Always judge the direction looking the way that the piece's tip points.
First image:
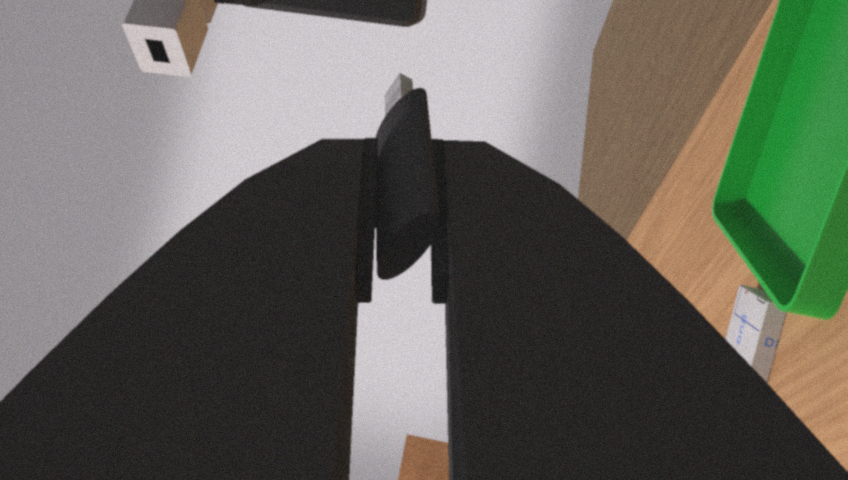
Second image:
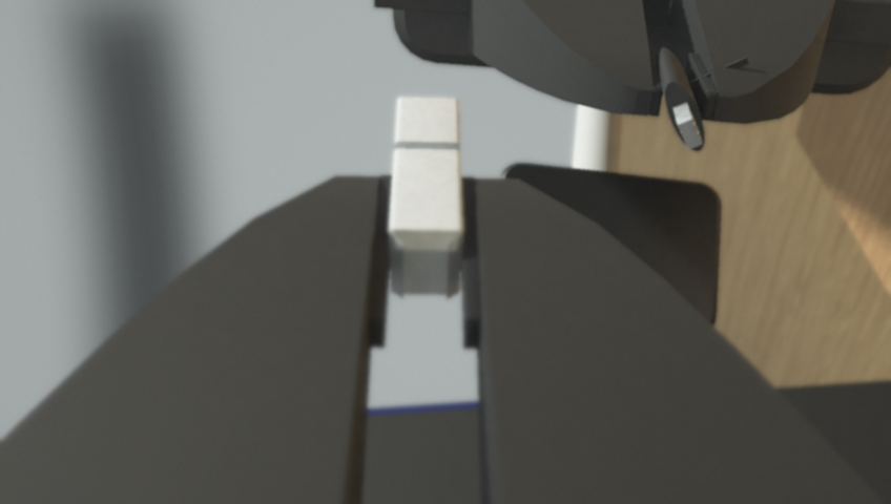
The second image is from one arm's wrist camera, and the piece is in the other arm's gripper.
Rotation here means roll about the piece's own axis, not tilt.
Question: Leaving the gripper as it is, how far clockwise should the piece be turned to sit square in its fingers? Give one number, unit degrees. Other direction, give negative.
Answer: -31
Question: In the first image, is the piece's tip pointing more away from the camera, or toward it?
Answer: Away
